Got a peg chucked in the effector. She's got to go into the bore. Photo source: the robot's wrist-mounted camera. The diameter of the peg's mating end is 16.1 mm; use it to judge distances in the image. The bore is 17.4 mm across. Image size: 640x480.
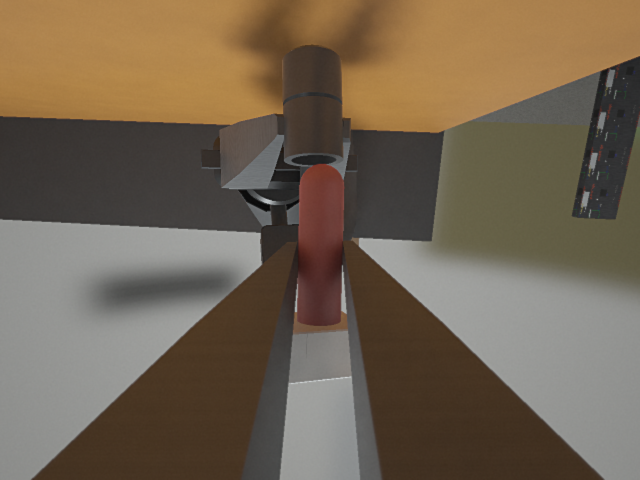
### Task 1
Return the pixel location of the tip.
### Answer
(322, 164)
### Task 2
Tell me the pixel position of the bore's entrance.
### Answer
(313, 160)
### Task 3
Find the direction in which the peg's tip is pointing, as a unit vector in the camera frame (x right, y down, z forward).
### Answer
[0.02, -1.00, -0.02]
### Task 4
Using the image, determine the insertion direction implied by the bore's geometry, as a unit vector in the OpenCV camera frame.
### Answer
[-0.02, -1.00, -0.01]
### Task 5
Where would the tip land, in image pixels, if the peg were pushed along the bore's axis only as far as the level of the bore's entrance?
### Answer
(322, 154)
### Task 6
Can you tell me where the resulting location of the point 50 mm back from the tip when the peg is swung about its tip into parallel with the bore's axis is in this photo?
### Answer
(325, 303)
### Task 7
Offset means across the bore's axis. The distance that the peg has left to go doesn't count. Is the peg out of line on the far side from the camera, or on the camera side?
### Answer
On the camera side, 8 mm.
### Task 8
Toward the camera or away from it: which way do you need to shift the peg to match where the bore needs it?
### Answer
Away
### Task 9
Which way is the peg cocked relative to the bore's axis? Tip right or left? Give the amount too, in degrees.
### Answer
Right, 2 degrees
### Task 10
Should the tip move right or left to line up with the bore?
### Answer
Left
